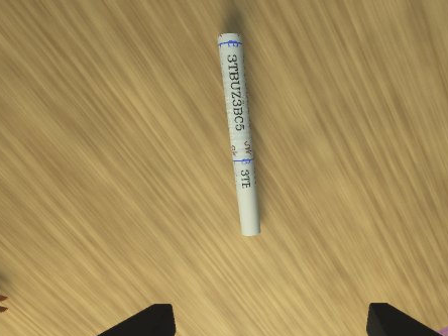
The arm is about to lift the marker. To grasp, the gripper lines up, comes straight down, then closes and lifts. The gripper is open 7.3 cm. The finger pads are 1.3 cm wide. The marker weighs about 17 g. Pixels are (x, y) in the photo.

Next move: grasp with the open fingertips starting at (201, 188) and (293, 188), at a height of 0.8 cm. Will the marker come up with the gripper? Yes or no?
Yes
